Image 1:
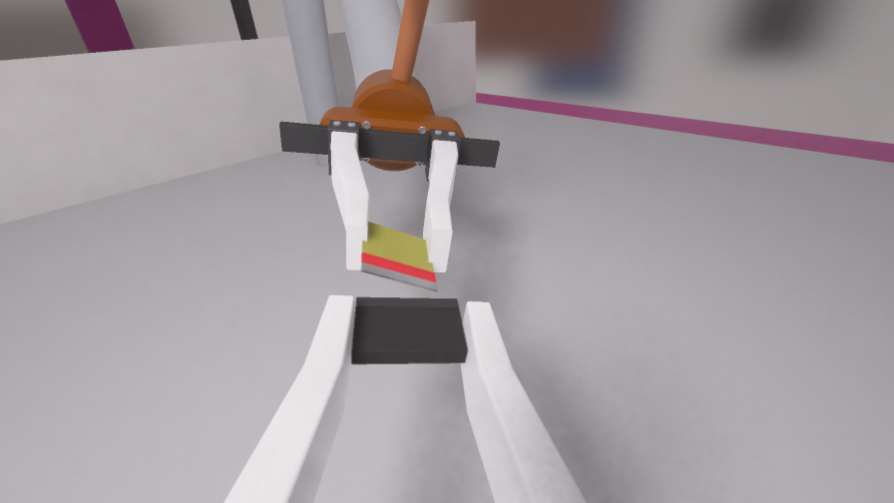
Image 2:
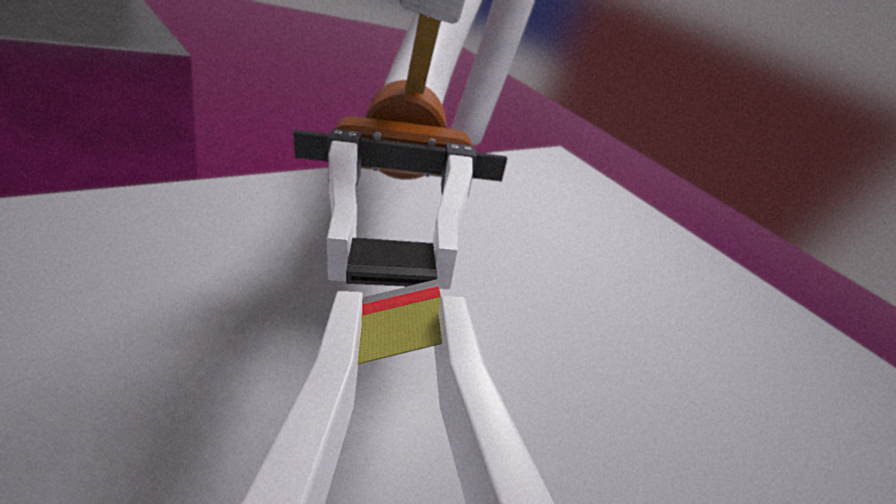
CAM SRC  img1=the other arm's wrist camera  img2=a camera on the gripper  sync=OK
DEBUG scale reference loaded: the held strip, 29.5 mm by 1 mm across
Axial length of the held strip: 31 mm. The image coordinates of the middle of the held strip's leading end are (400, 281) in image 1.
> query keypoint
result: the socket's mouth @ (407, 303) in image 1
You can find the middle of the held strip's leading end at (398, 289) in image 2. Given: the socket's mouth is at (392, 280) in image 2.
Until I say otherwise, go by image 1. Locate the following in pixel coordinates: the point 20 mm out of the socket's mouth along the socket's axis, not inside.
(405, 268)
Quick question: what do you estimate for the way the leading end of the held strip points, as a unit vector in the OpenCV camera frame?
[0.14, 0.62, -0.77]
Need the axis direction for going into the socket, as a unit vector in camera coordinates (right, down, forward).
[0.12, 0.57, -0.81]
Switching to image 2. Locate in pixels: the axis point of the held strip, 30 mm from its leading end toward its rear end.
(401, 350)
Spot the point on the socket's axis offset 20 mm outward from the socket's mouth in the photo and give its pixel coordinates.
(391, 317)
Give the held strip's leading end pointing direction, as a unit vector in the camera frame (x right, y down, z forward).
[-0.13, -0.53, 0.84]
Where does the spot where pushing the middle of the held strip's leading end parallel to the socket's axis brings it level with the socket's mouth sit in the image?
(398, 275)
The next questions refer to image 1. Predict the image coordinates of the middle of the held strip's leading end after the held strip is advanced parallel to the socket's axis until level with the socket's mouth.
(401, 297)
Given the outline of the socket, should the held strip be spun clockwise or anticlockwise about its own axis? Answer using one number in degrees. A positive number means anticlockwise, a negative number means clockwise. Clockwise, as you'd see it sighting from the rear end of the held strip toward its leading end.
-19
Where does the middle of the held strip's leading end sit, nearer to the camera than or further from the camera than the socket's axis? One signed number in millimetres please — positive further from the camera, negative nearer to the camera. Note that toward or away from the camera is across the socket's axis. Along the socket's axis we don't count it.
-3.1
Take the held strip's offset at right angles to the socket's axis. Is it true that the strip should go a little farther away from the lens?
Yes
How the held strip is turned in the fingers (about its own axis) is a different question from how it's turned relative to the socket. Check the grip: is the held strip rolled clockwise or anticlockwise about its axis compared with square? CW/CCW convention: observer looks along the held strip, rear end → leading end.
Anticlockwise
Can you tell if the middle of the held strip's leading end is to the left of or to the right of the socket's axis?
Left
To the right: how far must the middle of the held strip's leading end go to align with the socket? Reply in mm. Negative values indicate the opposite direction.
1.8
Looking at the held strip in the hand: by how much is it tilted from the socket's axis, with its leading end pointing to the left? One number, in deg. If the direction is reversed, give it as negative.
-1
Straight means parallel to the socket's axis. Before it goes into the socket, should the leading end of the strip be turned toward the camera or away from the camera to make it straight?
toward
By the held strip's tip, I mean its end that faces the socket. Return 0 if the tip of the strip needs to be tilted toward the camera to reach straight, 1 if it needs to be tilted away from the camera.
0
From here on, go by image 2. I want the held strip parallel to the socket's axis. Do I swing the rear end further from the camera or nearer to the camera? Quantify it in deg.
Further, 3 degrees
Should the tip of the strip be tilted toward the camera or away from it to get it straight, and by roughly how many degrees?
Toward the camera, 3°
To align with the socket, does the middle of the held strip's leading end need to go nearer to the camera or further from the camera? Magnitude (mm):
Further, 2.8 mm
